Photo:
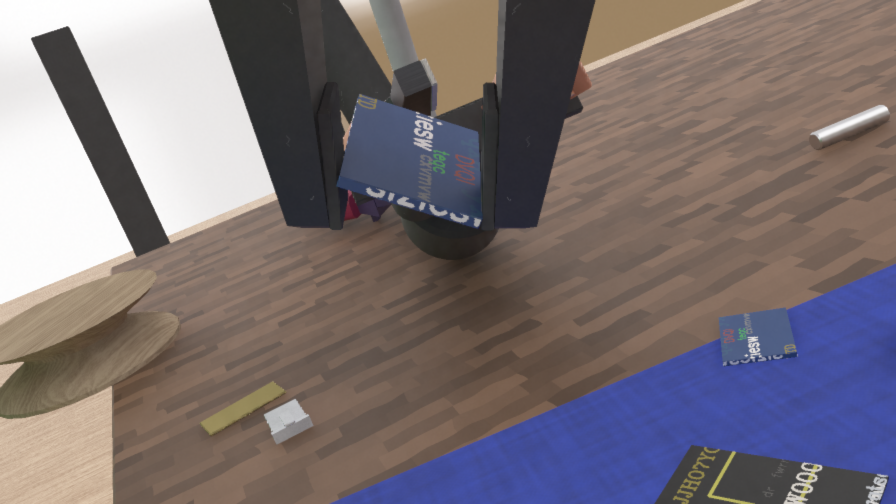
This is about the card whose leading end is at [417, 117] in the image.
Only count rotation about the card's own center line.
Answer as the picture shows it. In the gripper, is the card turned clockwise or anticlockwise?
clockwise
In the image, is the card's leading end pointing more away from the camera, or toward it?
away
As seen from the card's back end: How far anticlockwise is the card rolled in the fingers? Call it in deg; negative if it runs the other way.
-19
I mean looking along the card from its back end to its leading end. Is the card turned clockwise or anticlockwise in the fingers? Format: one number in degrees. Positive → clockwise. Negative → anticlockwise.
+19
